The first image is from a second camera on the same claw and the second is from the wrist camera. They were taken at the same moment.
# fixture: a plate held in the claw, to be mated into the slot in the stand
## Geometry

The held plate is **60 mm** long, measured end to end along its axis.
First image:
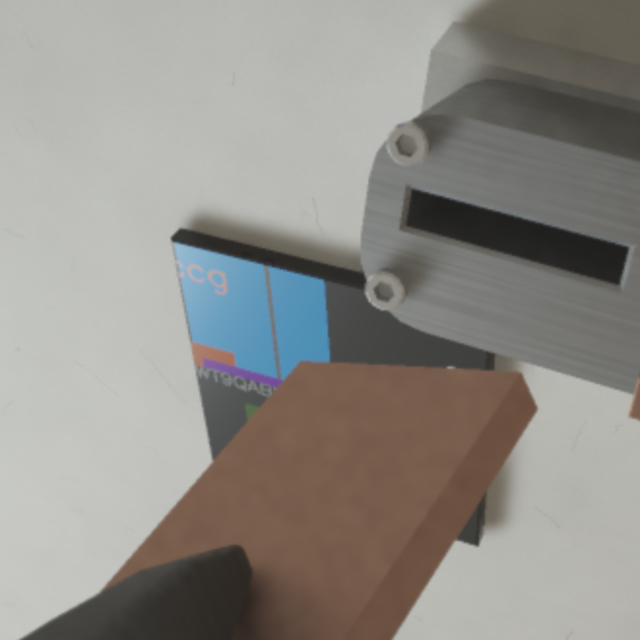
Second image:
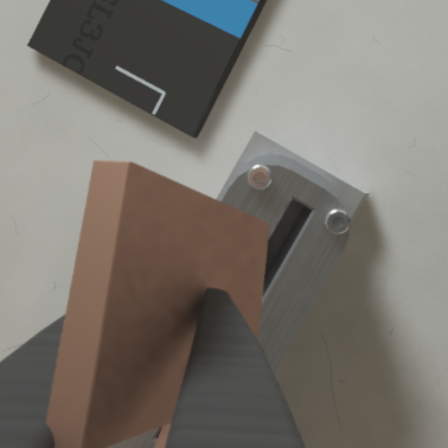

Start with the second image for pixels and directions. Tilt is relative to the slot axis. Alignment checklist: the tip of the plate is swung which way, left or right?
right
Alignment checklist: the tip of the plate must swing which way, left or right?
left
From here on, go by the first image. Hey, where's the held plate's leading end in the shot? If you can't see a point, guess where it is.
(412, 381)
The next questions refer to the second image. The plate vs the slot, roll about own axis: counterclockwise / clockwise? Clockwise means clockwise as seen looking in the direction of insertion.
counterclockwise
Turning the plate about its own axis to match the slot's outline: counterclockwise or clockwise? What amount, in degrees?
clockwise, 26.5 deg
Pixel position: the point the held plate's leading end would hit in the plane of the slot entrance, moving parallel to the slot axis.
(259, 251)
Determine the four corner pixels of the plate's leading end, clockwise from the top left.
(246, 222), (270, 223), (252, 392), (227, 389)
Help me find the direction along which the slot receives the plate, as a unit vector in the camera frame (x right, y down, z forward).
[0.00, -0.01, 1.00]
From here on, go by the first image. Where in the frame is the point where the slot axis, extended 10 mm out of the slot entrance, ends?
(494, 261)
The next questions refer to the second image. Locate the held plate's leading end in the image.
(249, 303)
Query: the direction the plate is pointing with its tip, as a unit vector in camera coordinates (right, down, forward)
[0.25, 0.31, 0.92]
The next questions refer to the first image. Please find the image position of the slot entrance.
(513, 237)
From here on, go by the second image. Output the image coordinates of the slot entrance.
(271, 259)
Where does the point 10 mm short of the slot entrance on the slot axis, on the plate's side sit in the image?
(269, 270)
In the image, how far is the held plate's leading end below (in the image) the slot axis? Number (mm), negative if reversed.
-2
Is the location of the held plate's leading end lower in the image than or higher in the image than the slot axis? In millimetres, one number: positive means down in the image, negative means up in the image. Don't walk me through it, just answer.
-2
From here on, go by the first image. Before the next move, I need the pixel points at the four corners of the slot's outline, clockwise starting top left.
(410, 189), (628, 248), (618, 287), (404, 227)
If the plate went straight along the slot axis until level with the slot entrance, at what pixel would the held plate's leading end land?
(506, 260)
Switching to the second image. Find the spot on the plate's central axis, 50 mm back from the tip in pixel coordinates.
(129, 299)
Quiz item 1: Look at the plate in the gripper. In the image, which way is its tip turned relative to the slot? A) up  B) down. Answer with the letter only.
B
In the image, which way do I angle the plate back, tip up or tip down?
Tip up
